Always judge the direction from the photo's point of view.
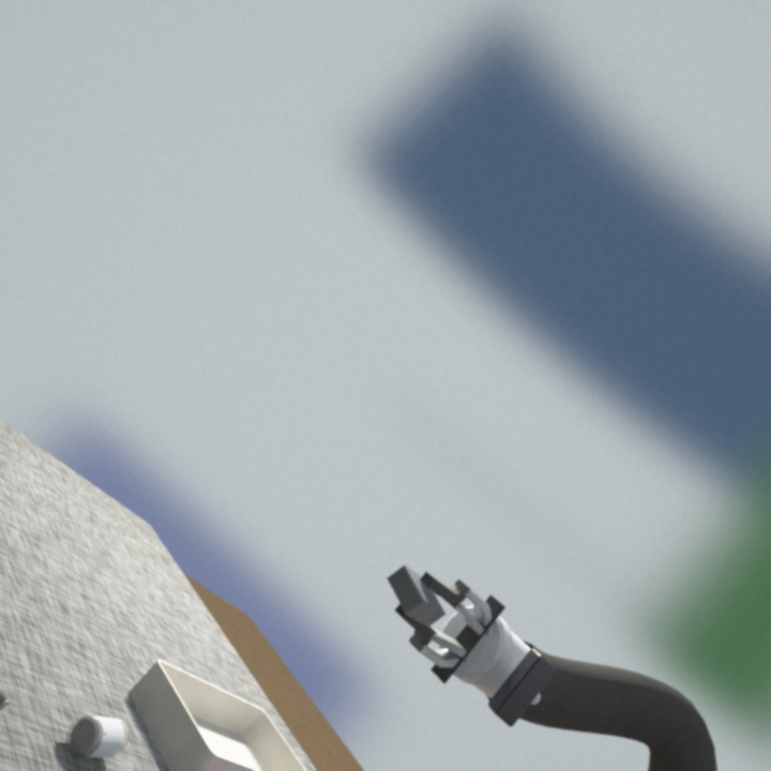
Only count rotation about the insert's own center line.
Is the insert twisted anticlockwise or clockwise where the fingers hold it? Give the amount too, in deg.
17° clockwise

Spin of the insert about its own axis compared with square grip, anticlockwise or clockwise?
Clockwise
